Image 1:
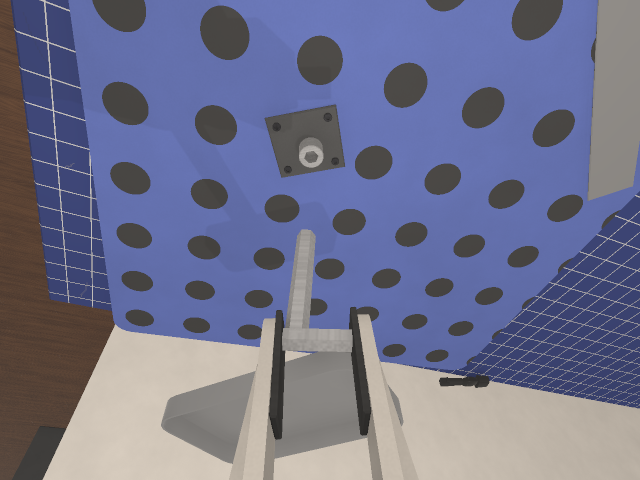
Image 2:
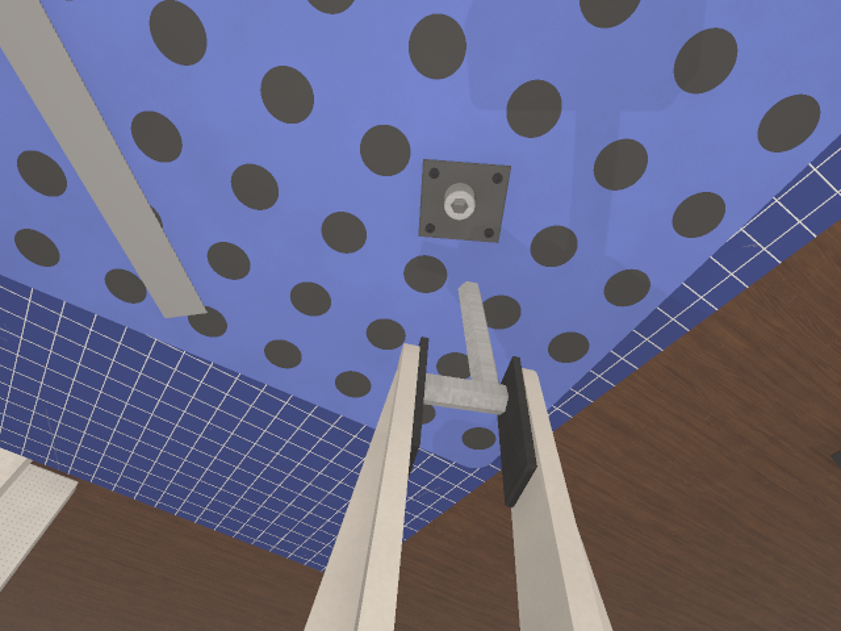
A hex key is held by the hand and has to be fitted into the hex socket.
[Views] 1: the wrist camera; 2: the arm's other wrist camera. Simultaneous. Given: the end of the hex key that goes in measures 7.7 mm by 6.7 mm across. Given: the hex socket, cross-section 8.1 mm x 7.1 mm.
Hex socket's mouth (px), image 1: (311, 157)
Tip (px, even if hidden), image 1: (306, 235)
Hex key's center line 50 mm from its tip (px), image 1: (295, 339)
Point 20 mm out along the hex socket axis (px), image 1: (312, 175)
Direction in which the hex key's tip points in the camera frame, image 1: [0.04, -0.66, 0.75]
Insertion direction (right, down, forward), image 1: [-0.04, -0.65, 0.76]
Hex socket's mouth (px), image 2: (459, 206)
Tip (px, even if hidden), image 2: (469, 289)
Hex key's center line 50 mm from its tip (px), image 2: (488, 397)
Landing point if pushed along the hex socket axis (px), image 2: (466, 208)
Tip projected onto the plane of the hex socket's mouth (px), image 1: (305, 156)

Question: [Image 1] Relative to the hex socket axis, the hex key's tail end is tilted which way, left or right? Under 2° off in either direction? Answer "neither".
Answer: Left

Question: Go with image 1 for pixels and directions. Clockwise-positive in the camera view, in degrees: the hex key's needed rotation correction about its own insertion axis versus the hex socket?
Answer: -9°

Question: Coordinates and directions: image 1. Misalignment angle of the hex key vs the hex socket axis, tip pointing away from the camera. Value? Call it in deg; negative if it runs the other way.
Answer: -1

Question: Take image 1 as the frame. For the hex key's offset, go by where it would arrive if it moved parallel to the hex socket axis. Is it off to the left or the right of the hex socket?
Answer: left

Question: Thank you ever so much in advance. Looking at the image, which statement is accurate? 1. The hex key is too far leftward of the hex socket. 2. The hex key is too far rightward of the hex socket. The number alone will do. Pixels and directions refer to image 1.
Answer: 1

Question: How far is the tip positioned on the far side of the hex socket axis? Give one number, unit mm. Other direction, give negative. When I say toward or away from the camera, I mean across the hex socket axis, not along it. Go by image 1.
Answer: -0.3

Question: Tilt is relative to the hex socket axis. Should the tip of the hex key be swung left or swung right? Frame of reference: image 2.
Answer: It should be swung right.

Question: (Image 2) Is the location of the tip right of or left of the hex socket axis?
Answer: Right

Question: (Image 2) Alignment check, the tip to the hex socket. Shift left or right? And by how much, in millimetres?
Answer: Left, 3.1 mm
